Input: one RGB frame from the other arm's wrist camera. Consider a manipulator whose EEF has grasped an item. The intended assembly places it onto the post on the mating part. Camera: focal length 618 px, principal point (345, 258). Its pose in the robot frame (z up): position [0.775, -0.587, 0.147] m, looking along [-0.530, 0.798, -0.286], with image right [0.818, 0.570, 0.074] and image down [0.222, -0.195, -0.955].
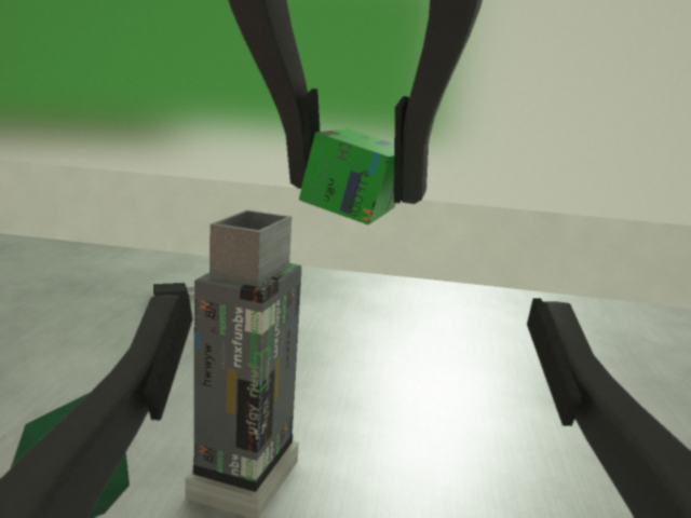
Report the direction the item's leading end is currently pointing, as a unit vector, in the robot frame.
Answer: [-0.18, -0.07, -0.98]
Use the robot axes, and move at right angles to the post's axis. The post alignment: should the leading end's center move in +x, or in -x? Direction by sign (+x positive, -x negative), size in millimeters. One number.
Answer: -30.1
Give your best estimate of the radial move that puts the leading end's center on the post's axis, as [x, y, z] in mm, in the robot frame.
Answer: [-30.1, -10.7, 0.0]
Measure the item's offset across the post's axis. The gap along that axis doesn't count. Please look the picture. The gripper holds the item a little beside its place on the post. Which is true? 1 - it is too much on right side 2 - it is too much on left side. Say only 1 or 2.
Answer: 1
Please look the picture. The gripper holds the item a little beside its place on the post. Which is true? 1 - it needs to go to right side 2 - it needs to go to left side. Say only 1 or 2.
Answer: 2
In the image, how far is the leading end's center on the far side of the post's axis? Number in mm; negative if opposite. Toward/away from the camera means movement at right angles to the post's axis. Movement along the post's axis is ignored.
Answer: -10.2
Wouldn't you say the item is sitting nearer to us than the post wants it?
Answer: Yes
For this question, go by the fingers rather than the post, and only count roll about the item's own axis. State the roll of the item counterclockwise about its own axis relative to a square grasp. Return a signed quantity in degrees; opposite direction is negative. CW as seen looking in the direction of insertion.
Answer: 0
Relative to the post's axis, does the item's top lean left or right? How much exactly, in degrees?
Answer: right, 11 degrees
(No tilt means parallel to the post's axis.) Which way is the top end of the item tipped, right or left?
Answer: It's tipped right.
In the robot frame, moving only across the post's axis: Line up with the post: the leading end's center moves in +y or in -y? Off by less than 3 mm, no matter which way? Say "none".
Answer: -y
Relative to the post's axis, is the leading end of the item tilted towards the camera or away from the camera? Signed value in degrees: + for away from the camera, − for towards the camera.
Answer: 3
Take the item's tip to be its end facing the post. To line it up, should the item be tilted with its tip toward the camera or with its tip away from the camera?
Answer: Tilt it 3° with its tip toward the camera.
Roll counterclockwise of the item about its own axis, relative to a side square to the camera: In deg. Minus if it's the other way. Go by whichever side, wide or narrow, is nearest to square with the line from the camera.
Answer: -15
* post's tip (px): (252, 220)
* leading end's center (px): (349, 204)
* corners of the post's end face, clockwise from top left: (209, 224), (246, 209), (292, 216), (260, 231)
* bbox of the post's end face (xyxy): [209, 209, 292, 231]
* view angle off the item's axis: 76 degrees
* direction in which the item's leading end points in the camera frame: [-0.26, 0.91, 0.32]
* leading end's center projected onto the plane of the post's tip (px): (346, 233)
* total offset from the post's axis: 32.0 mm
